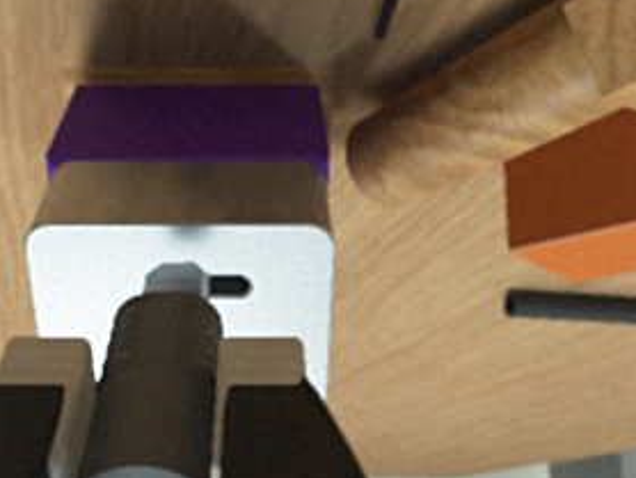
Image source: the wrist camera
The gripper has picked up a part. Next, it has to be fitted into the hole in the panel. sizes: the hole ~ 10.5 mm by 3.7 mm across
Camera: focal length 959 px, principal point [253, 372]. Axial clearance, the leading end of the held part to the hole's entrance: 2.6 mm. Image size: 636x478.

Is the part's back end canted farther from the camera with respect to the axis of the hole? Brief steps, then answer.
Tip at [179, 266]
30 mm back along its center line: [162, 380]
If it were straight, that would be at [163, 389]
The difference has a component of 8.8 px closer to the camera
At about 6.63 px/mm, that's 8.8 / 6.63 = 1.3 mm
Its back end leans asin(1.3 / 30) = 2° that way, so its tip points farther from the camera
Answer: no
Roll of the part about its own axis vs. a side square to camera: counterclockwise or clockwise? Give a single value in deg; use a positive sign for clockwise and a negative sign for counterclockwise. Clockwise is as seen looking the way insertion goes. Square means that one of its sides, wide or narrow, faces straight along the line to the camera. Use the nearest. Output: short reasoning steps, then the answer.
Across its tip, its midline runs from [160, 266] to [197, 265]
Square to the camera, that would run from [160, 263] to [197, 268]
So it's rolled about 11° counterclockwise
Answer: -11
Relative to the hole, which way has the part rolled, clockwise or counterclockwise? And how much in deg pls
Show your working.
Across its tip, its midline runs from [160, 266] to [197, 265]
Matched to the hole, that would run from [160, 265] to [197, 266]
So it's rolled about 1° counterclockwise
Answer: 1 deg counterclockwise
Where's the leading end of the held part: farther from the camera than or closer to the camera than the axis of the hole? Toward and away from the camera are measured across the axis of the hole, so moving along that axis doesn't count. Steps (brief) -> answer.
Tip at [179, 266], hole at [215, 286]
Gap along the axis ≈ 2.6 mm
Pushed straight in, it lands at [180, 257]
Its miss has a component of 25.8 px closer to the camera
Scale that way ≈ 5.79 px/mm
Offset = 25.8 / 5.79 = 4.5 mm
Answer: closer
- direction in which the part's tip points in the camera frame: [0.00, -0.55, 0.83]
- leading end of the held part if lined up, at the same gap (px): [215, 295]
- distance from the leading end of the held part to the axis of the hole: 7.3 mm
